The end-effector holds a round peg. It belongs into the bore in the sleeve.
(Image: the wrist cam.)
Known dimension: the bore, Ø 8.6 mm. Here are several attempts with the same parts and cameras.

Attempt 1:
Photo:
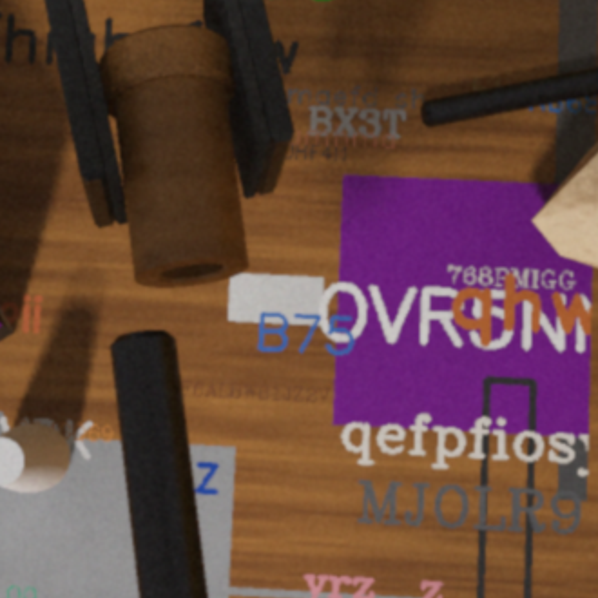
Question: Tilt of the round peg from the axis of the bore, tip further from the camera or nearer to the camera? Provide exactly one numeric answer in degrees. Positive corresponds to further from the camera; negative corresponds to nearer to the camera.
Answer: 0

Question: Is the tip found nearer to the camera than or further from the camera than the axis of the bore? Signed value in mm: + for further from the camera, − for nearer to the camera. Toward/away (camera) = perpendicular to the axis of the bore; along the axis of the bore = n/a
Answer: -7
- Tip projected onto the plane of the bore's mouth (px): x=133, y=267

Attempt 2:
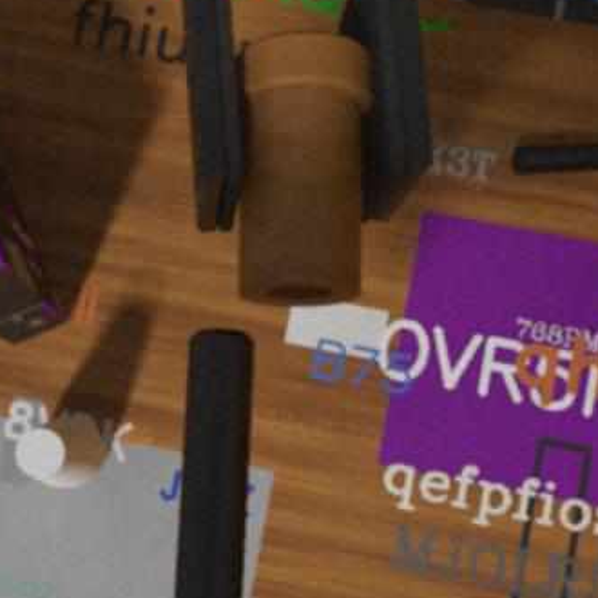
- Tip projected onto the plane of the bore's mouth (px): x=223, y=293

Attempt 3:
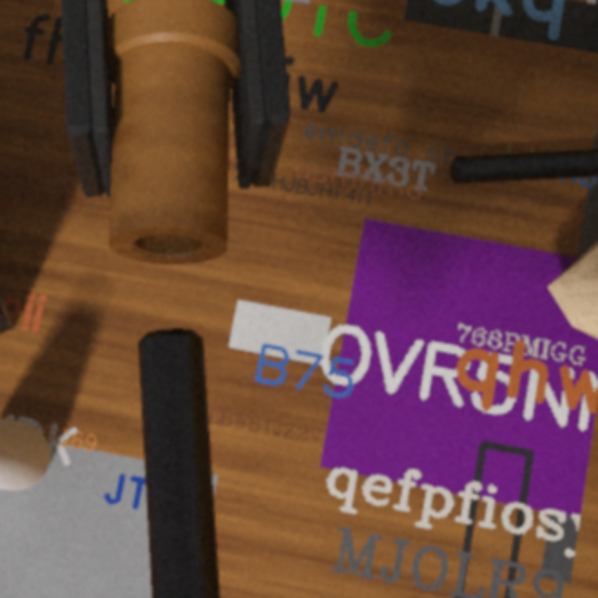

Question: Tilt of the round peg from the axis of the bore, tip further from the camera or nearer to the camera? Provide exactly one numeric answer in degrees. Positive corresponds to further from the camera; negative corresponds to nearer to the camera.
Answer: -2

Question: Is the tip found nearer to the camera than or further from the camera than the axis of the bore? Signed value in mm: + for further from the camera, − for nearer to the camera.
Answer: -1
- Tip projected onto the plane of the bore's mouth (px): x=172, y=243

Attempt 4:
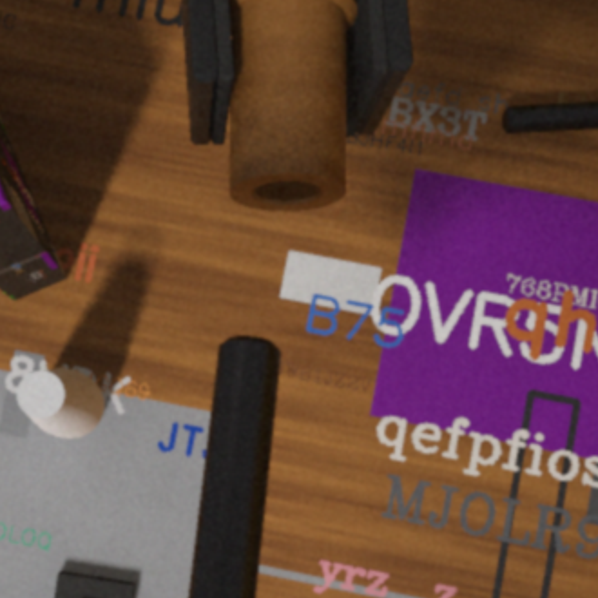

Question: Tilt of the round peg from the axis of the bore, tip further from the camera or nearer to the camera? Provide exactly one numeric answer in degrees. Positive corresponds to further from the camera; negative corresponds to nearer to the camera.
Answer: 7

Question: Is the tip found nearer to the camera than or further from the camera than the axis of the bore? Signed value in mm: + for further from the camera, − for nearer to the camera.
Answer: 1
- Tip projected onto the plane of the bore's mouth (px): x=252, y=197
